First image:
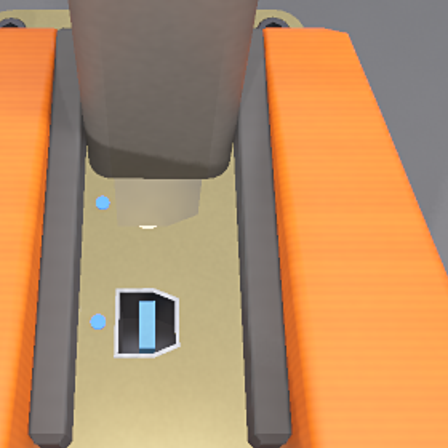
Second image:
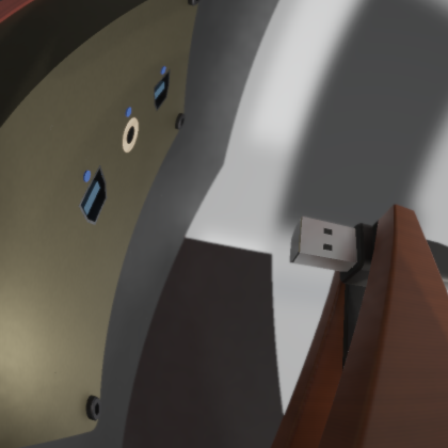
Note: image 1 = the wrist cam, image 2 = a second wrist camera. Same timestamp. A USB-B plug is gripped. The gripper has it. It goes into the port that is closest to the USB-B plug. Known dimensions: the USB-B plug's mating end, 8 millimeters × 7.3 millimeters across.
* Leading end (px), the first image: (158, 187)
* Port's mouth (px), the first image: (147, 322)
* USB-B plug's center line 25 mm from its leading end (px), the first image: (161, 27)
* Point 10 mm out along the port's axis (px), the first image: (146, 298)
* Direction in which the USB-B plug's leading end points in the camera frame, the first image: [-0.01, 0.55, 0.84]
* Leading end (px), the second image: (294, 242)
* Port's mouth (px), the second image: (95, 198)
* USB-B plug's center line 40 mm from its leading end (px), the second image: (446, 271)
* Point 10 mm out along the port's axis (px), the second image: (137, 206)
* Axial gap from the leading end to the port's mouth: 4.23 cm
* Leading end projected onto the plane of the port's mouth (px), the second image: (97, 202)
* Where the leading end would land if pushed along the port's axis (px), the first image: (158, 322)
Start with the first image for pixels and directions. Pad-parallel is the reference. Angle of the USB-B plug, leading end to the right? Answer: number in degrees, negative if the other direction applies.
-1
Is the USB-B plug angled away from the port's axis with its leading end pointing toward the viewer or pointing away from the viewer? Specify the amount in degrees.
0 degrees
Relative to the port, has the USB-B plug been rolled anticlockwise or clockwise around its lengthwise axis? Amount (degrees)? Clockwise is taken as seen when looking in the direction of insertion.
0 degrees
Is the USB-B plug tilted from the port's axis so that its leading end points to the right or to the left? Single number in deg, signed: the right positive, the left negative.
-1
